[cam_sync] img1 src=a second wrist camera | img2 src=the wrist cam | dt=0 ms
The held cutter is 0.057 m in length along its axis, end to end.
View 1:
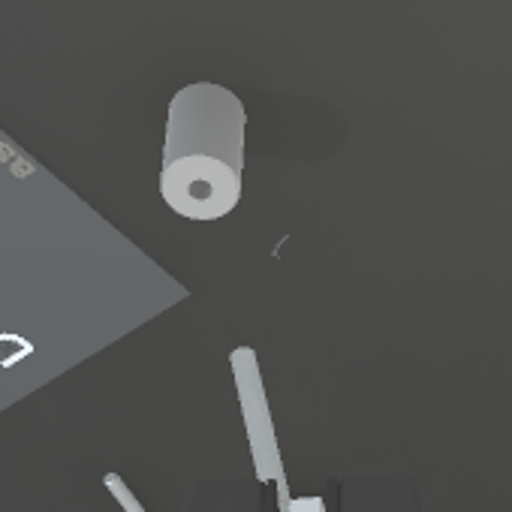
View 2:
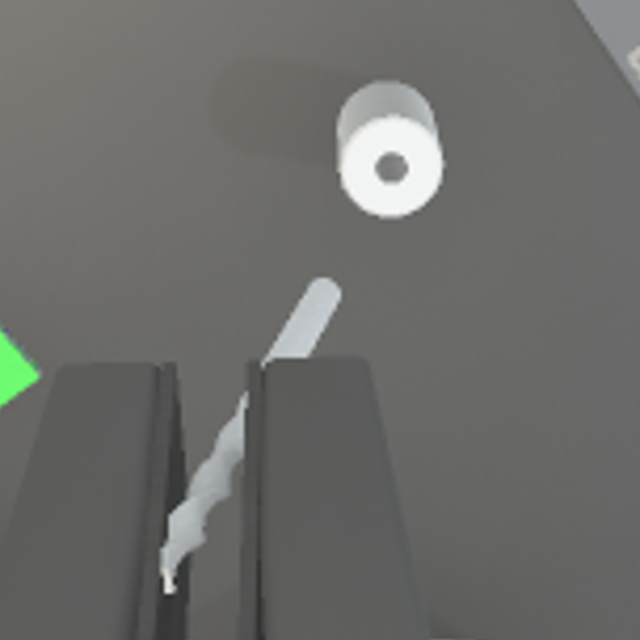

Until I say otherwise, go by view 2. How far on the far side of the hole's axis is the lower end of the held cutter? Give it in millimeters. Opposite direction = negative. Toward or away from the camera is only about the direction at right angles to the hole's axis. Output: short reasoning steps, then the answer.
View 2: leading end at [324, 292], hole at [391, 168]
View 1: leading end at [242, 354], hole at [200, 189]
Let g be the gap along the axis, d the offset away from view 2's camera, and s the offset to the right in view 2
s ≈ -8.0 mm
In view 2 it looks 10.6 mm out along the axis: 0.28 g + 0.96 d + 0.07 s = 10.6
In view 1 it looks 19.7 mm out along the axis: 0.64 g - 0.74 d + 0.21 s = 19.7
Solving: g = 35.0 mm, d = 1.4 mm
=> 1.4
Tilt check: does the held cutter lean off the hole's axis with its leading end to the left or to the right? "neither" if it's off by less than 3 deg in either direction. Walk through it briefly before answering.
Leading end at [324, 292]
50 mm back along its center line: [185, 530]
If it were straight, that would be at [330, 528]
The difference has a component of 145.5 px to the left
At about 13.84 px/mm, that's 145.5 / 13.84 = 10.5 mm
Its tail end leans asin(10.5 / 50) = 12° that way, so its leading end points to the right
=> Right
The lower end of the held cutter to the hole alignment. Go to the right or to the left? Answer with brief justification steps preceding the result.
Leading end at [324, 292], hole at [391, 168]
Gap along the axis ≈ 35.1 mm
Pushed straight in, it lands at [322, 188]
Its miss has a component of 70.8 px to the left
Scale that way ≈ 8.9 px/mm
Offset = 70.8 / 8.9 = 8.0 mm
=> Right
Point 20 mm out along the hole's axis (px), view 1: [191, 286]
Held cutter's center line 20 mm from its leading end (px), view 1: [269, 470]
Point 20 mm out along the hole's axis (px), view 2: [399, 222]
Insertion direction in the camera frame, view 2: [0.04, -0.43, 0.90]
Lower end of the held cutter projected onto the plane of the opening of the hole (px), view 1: [252, 176]
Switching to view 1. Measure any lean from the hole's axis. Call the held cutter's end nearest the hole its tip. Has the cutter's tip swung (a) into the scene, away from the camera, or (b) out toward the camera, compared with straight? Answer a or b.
a
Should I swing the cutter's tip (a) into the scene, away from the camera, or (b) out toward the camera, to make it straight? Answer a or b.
b
